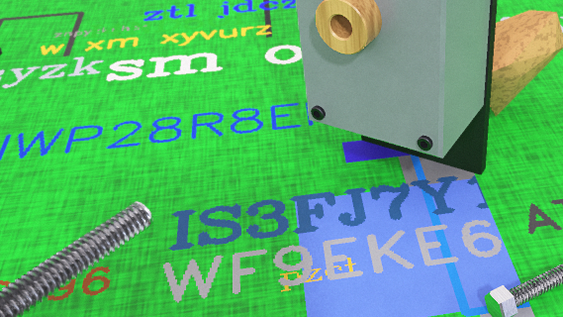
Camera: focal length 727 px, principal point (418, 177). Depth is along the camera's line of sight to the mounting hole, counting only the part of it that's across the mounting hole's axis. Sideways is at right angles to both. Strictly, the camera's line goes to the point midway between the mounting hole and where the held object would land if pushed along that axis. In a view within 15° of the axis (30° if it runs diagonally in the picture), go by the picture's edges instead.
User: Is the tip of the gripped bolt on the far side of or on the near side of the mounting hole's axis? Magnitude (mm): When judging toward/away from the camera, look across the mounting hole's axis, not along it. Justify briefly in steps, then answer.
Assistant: Tip at (143, 213), mounting hole at (340, 27)
Gap along the axis ≈ 87.2 mm
Pushed straight in, it lands at (357, 32)
Its miss has a component of 9.6 px to the near side
Scale that way ≈ 2.63 px/mm
Offset = 9.6 / 2.63 = 3.7 mm
Answer: 3.7 mm to the near side
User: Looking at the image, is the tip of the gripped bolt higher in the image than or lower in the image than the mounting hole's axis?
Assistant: lower
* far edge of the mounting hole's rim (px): (333, 33)
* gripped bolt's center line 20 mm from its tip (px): (59, 270)
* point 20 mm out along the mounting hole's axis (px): (302, 58)
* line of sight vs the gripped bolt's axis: 61 deg
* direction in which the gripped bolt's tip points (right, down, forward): [0.49, -0.48, 0.72]
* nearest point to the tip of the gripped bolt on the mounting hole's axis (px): (122, 203)
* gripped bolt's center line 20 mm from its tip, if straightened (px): (66, 278)
